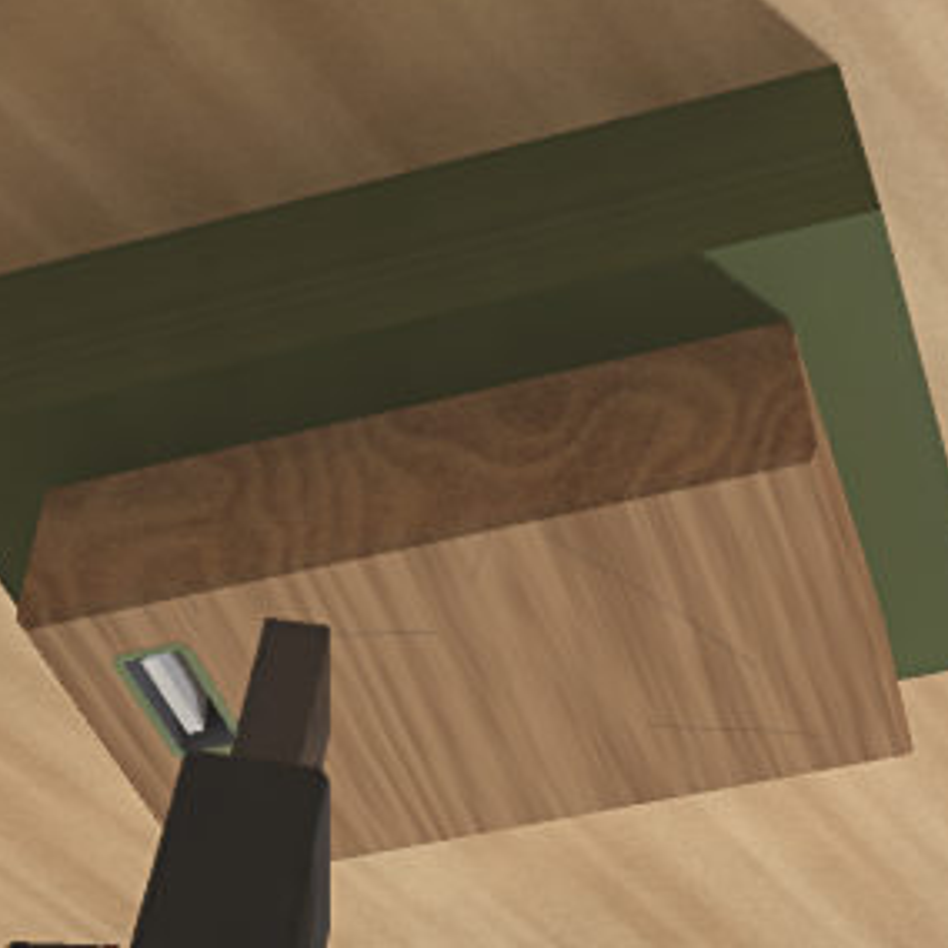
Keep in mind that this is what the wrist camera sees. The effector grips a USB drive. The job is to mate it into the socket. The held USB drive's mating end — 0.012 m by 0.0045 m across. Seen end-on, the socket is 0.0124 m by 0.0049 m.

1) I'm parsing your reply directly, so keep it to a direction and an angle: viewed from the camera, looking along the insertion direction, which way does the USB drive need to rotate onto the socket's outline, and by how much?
counterclockwise 20°
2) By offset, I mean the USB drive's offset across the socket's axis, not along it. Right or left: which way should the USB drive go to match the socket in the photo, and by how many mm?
Left, 8 mm
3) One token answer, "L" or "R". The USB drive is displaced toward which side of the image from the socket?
R
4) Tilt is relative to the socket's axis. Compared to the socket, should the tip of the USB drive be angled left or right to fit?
Left.
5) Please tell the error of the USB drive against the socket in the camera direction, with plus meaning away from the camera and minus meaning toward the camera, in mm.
-20 mm
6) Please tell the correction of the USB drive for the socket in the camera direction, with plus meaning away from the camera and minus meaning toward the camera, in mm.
+20 mm
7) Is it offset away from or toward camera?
Toward
